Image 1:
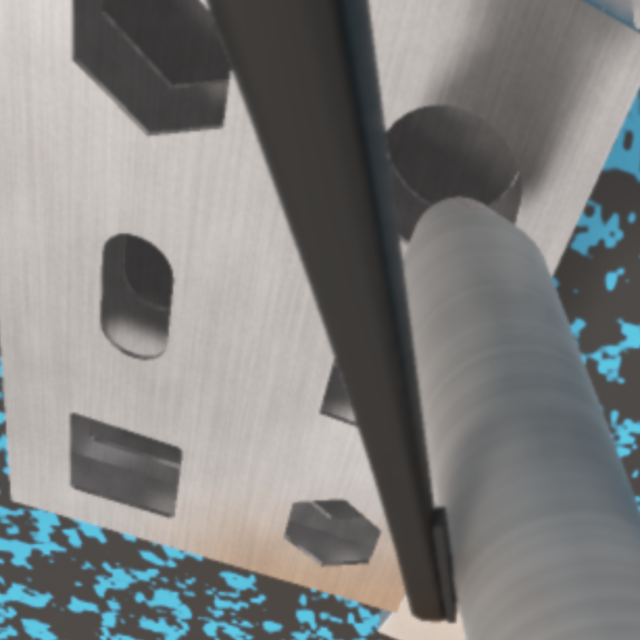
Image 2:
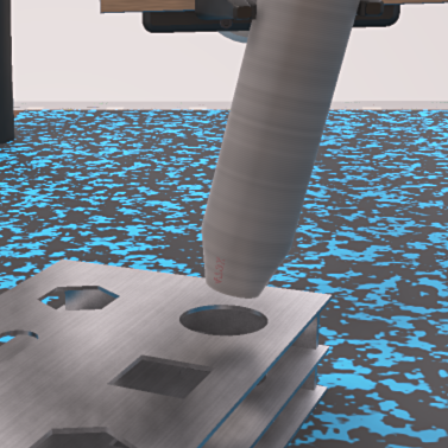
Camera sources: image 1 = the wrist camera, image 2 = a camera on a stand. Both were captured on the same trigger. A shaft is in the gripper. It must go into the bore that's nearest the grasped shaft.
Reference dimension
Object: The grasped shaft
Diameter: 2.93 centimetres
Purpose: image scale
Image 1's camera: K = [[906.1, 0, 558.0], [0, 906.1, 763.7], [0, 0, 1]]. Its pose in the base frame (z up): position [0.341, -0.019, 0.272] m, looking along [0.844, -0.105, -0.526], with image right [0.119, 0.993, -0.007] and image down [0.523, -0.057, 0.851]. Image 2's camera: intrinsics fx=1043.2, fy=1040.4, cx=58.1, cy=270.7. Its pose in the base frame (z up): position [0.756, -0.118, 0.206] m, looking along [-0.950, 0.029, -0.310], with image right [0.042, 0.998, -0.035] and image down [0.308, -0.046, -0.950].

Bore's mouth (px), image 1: (447, 189)
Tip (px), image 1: (458, 246)
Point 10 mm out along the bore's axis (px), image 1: (444, 216)
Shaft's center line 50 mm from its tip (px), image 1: (505, 407)
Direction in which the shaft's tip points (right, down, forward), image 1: [-0.22, -0.83, 0.51]
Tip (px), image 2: (232, 287)
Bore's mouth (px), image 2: (223, 319)
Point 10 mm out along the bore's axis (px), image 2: (223, 291)
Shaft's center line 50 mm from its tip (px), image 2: (271, 140)
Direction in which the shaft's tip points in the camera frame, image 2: [-0.19, 0.93, 0.32]
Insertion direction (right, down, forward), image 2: [0.04, 0.95, 0.31]
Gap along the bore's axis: 13 mm
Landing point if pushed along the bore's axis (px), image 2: (232, 324)
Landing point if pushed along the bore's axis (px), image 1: (462, 211)
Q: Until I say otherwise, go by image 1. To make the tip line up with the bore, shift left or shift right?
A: Left
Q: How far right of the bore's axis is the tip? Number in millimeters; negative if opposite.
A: 3
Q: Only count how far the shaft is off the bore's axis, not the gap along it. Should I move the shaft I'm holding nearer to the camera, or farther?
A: I should move it nearer.
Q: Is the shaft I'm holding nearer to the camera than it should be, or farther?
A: It's farther than it should be.
